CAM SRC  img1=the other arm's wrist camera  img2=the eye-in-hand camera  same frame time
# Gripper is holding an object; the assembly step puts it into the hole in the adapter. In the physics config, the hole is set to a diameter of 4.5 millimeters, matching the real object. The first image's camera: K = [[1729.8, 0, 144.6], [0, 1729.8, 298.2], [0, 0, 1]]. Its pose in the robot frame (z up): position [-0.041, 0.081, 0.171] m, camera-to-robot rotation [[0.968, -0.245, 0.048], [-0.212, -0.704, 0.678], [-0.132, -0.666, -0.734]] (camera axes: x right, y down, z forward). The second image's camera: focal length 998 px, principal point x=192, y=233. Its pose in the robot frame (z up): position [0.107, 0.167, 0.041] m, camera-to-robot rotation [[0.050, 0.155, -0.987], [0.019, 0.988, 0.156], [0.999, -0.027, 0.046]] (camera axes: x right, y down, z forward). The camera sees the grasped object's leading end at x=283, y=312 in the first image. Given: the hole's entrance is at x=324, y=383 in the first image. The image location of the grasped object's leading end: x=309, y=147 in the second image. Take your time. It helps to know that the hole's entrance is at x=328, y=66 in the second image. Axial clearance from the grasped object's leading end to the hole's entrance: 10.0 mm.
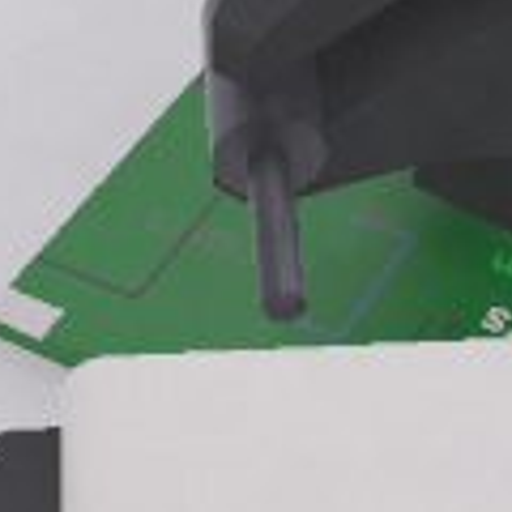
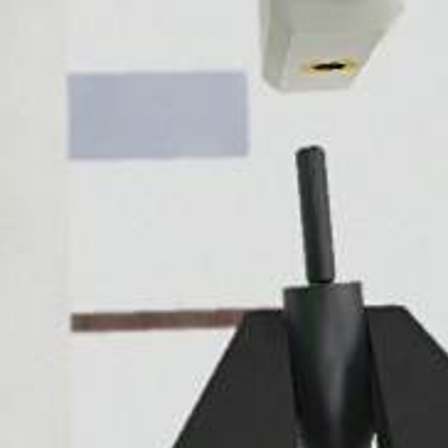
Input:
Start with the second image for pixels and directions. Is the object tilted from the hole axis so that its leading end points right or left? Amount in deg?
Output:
Left, 2°
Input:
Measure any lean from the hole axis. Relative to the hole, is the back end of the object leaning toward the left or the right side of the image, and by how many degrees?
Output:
Toward the right side, 2 degrees
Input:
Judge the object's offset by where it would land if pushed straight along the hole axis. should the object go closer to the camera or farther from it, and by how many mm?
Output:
closer to the camera, 2 mm
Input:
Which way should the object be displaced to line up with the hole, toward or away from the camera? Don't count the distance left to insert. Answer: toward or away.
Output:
toward
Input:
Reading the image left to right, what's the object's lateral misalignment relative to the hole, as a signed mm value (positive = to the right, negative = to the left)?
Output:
-3 mm
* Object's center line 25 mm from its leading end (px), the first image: x=263, y=103
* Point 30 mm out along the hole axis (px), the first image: x=294, y=123
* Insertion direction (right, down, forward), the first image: [0.02, 0.75, -0.66]
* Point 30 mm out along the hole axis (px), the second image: x=341, y=299
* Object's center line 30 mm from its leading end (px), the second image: x=329, y=376
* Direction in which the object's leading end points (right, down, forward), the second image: [-0.08, -1.00, 0.04]
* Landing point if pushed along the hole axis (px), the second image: x=305, y=71
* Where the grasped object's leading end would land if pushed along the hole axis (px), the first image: x=292, y=407
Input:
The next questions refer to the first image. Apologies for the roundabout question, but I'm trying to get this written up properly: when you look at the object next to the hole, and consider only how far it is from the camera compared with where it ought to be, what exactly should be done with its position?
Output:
Move it closer to the camera
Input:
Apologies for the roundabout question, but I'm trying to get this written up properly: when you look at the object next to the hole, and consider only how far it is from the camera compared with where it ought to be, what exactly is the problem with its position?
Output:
It's too far from the camera
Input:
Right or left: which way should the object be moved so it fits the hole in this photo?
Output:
right
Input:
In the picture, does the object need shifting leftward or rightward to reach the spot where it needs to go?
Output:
It needs shifting rightward.
